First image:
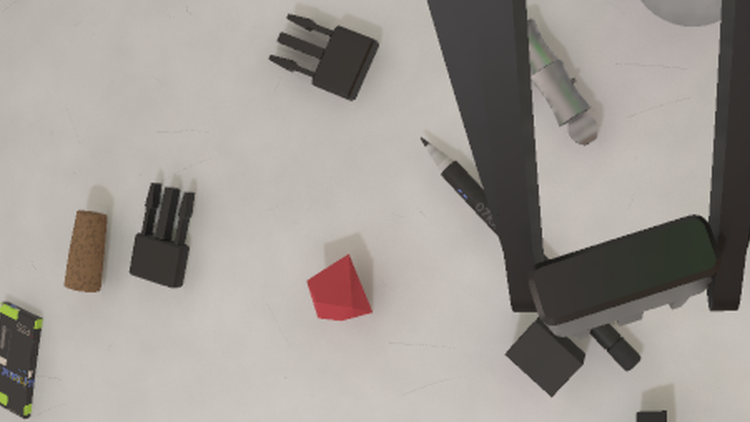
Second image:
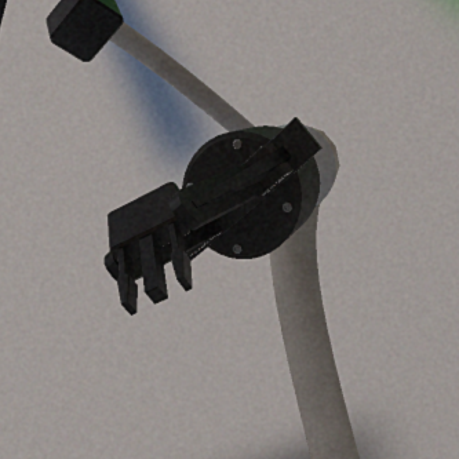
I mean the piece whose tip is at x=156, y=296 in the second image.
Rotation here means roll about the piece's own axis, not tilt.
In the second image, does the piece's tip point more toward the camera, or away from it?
Toward

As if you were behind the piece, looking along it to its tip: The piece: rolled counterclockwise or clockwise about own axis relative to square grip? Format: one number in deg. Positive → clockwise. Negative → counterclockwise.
-18

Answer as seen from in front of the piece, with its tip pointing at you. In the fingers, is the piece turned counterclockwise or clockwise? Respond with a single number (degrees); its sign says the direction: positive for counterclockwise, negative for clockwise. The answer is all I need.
-18

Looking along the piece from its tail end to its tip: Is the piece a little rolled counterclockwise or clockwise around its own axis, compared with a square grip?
Counterclockwise

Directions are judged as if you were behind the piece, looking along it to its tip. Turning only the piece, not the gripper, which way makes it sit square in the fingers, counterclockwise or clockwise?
Clockwise
